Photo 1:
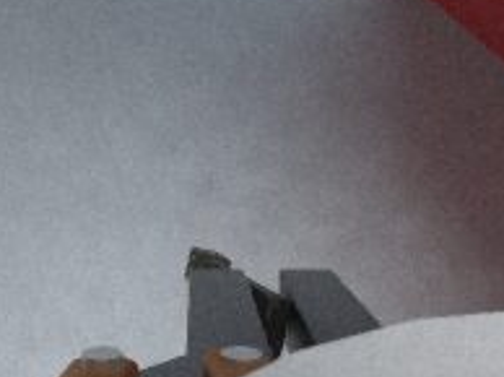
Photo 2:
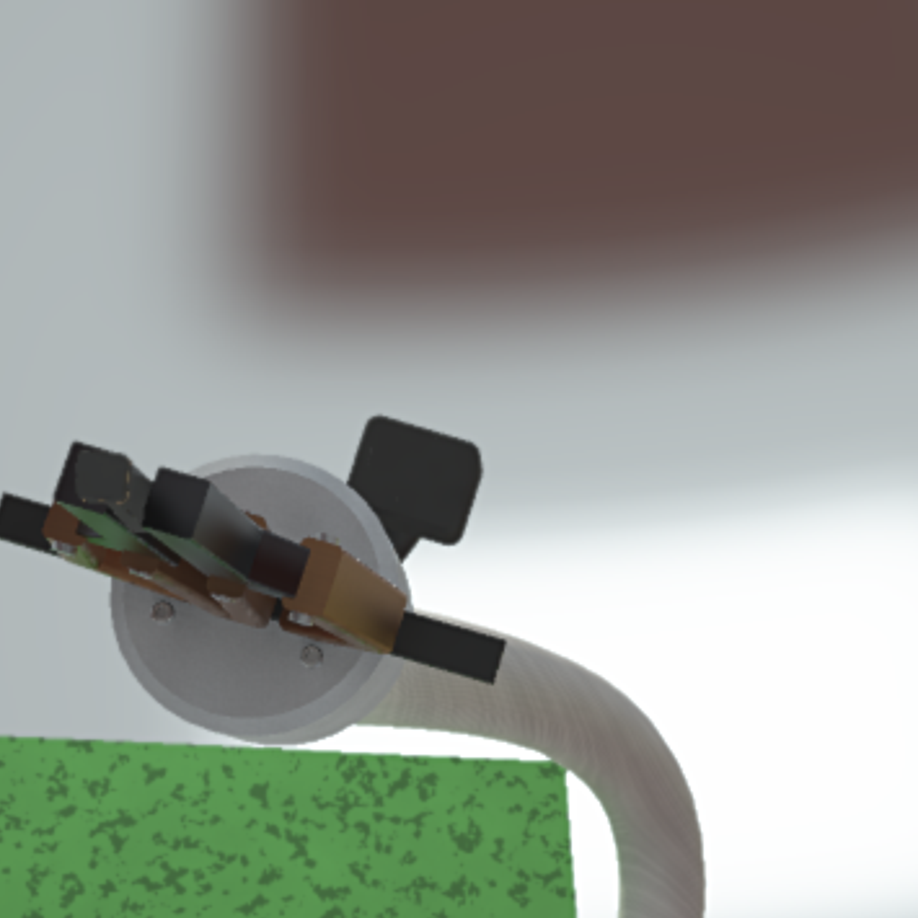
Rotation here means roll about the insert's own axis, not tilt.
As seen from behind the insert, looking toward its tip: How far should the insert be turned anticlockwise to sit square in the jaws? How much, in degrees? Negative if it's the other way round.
13.3

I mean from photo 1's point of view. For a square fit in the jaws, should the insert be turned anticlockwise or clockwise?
anticlockwise

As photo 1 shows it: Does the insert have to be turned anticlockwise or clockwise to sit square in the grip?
anticlockwise
